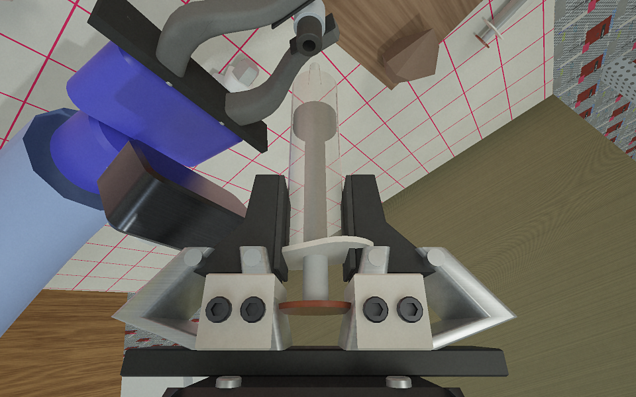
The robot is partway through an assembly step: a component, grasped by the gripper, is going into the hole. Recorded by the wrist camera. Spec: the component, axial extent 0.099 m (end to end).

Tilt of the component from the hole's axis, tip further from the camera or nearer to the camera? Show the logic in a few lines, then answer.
If it were straight, the component would be seen about 41° from end-on
It's seen about 38° from end-on
Its back end leans 41 - 38 = 3° nearer to the camera, so its tip points further from the camera
Answer: Further
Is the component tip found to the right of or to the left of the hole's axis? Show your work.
Tip at (314, 66), hole at (309, 45)
Gap along the axis ≈ 7.4 mm
Pushed straight in, it lands at (314, 54)
Its miss has a component of 5.8 px to the right
Scale that way ≈ 2.29 px/mm
Offset = 5.8 / 2.29 = 2.5 mm
Answer: Right
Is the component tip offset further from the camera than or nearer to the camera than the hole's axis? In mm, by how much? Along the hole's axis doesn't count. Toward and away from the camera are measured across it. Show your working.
Tip at (314, 66), hole at (309, 45)
Gap along the axis ≈ 7.4 mm
Pushed straight in, it lands at (314, 54)
Its miss has a component of 8.5 px further from the camera
Scale that way ≈ 2.02 px/mm
Offset = 8.5 / 2.02 = 4.2 mm
Answer: 4.2 mm further
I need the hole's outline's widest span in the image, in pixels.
13
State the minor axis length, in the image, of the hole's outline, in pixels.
12
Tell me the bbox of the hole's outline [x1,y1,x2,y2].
[302, 39, 315, 51]
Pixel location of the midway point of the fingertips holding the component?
(315, 191)
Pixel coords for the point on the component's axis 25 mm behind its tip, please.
(314, 109)
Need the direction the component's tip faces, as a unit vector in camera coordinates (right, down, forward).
[-0.01, -0.89, 0.46]
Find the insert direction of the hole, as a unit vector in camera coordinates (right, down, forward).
[0.00, -0.91, 0.42]
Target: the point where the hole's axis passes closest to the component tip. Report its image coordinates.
(308, 58)
